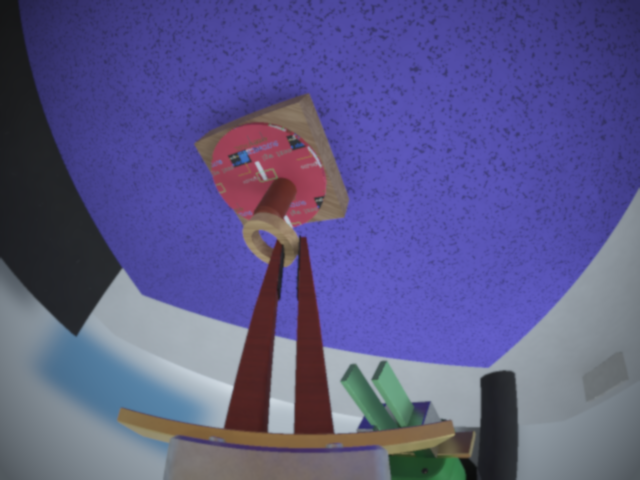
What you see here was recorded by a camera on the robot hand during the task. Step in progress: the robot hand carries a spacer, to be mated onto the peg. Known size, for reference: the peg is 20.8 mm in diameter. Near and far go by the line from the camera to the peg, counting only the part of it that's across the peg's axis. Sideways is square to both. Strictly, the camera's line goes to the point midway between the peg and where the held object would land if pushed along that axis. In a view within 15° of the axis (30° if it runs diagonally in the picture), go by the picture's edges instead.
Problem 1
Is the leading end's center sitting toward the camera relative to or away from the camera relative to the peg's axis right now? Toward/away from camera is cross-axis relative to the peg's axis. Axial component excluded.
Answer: Toward

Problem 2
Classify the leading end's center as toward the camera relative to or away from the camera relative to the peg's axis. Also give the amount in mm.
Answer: Toward, 17.6 mm

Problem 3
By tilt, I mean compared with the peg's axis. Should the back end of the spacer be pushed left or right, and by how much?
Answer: Right, 10°

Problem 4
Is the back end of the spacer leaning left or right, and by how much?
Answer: Left, 10°
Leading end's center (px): [274, 236]
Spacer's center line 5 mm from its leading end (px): [269, 242]
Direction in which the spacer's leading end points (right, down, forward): [0.42, -0.63, 0.66]
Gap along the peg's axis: 25.2 mm
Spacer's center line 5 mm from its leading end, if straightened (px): [271, 242]
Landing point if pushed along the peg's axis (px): [287, 209]
